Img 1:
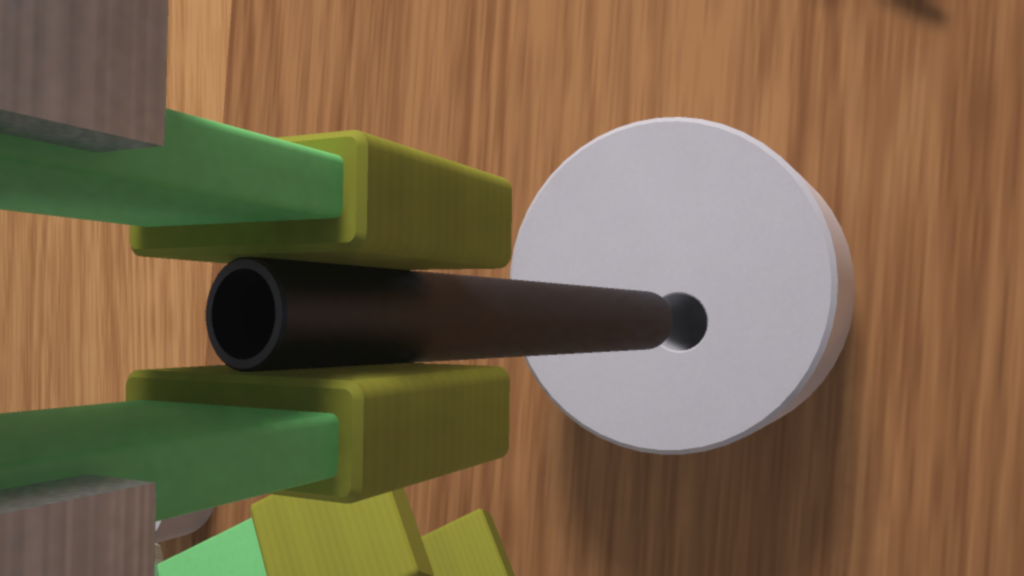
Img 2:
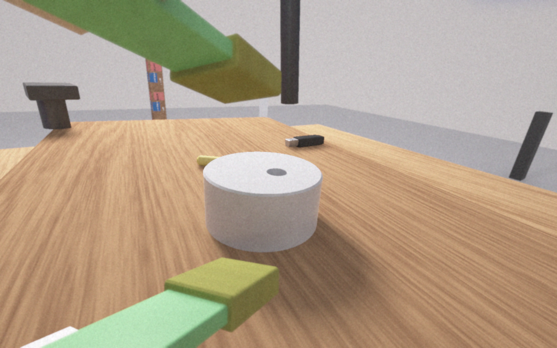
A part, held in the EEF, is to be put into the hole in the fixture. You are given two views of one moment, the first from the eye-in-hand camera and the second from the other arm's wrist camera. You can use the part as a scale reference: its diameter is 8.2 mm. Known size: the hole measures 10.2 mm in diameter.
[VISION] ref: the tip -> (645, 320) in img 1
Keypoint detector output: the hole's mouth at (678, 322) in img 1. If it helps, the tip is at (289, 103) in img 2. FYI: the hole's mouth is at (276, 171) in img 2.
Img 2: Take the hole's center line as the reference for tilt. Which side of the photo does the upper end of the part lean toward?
The left.

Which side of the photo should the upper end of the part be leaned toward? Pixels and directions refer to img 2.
The right.

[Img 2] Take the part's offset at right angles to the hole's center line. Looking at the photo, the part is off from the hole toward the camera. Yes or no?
No

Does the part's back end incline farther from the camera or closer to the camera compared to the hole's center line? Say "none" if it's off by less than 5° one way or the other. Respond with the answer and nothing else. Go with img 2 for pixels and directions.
none

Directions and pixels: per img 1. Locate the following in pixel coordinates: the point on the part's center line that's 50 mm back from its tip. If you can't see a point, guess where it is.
(434, 316)

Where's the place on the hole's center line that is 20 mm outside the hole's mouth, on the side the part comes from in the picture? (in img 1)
(643, 322)

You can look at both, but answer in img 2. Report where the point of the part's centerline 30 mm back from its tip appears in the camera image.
(290, 30)

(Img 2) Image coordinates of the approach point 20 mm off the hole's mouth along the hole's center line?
(279, 132)

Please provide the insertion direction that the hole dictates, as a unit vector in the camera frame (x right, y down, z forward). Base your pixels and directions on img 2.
[-0.06, 0.93, 0.36]

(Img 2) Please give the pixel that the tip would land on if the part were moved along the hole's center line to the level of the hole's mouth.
(284, 170)

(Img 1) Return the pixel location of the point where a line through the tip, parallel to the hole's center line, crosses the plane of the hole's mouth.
(705, 320)

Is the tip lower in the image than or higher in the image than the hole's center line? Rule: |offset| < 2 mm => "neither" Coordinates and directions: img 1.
neither

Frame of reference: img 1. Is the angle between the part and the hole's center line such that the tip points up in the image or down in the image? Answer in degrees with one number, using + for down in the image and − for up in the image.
0

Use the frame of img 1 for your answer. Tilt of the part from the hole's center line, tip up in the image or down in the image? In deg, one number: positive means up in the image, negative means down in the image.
0
